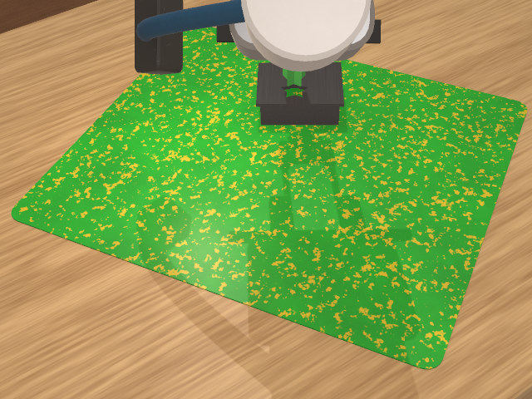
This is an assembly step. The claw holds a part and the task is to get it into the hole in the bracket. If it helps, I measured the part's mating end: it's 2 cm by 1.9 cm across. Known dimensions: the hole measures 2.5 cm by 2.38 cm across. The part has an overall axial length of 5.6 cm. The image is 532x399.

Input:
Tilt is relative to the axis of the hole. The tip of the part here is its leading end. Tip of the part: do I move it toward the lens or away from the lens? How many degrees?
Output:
Toward the lens, 22°
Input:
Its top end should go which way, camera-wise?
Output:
Away from the camera.
